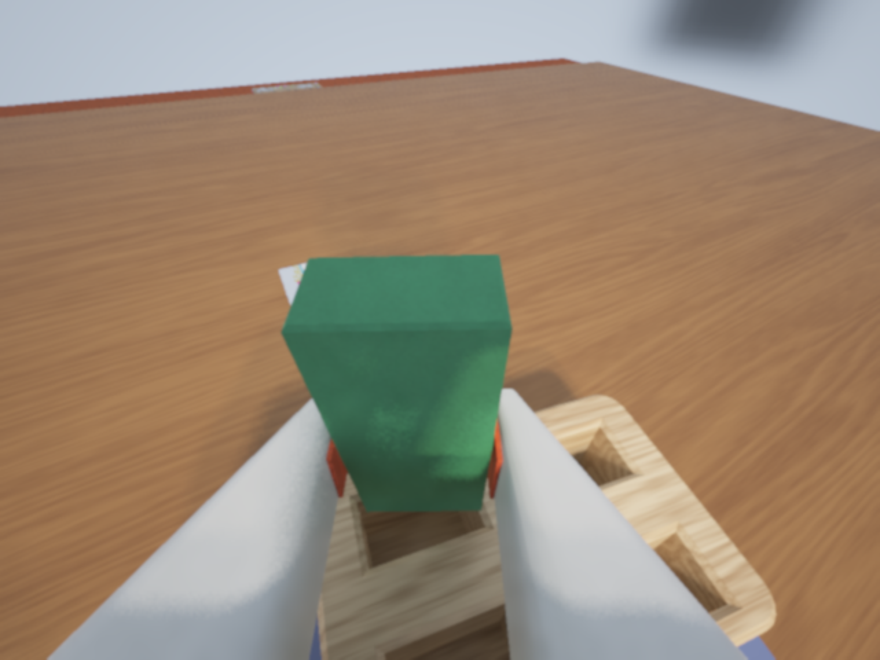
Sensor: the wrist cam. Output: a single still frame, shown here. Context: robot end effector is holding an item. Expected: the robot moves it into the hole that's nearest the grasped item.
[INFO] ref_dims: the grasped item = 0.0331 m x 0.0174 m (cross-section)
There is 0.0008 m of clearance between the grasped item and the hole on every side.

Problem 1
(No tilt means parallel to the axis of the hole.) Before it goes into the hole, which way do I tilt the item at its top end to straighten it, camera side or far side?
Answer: Far side

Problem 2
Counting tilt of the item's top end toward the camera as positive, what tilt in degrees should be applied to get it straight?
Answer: -3.2°

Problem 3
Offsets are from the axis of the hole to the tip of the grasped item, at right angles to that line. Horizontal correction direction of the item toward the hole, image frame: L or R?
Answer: L

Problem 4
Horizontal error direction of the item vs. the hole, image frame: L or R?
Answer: R

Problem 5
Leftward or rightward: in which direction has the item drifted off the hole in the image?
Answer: Rightward

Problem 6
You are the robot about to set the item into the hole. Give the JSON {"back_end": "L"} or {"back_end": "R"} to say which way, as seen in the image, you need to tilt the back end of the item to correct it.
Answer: {"back_end": "R"}

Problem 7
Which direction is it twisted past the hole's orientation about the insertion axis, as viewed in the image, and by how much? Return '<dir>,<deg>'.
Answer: clockwise,18.6

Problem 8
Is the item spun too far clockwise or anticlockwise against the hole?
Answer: clockwise

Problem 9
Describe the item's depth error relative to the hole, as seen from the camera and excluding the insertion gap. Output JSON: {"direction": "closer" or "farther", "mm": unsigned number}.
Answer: {"direction": "farther", "mm": 7.4}

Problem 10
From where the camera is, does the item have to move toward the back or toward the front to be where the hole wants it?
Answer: front
